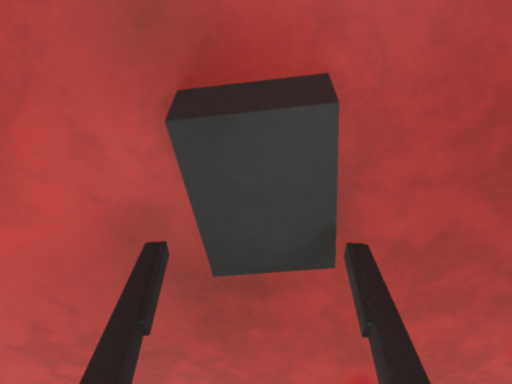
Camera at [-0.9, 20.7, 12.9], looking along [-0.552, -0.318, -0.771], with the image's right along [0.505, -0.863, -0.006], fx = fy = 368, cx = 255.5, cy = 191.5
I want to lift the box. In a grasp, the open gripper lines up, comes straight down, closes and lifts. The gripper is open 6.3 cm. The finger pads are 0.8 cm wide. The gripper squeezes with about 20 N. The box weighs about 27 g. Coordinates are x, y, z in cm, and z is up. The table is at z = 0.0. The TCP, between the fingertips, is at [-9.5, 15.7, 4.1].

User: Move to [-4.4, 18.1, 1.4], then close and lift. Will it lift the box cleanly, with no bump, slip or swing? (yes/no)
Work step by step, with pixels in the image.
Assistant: Open fingertips: [174, 65] and [374, 67]
Their height above the table: 1.4 cm
Way in: clear.
Between the pads: nothing. They close 0.4 cm to the side of it.
Answer: no
